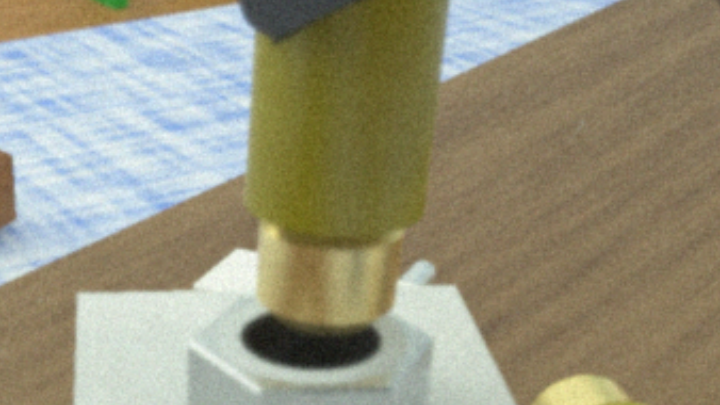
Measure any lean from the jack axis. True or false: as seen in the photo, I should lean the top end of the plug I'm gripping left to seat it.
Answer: True
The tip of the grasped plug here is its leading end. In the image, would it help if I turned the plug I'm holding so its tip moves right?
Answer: Yes
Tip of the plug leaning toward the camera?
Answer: Yes
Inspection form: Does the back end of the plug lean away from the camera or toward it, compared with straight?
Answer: The back end leans 1.9° away from the camera.
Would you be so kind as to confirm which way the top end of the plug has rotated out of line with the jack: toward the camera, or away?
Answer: Away
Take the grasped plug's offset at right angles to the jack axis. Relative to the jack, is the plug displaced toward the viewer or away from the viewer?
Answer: Away from the viewer
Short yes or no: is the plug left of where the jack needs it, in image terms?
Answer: No
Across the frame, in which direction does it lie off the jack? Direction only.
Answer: right
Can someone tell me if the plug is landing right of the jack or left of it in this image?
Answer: It's landing right of it.
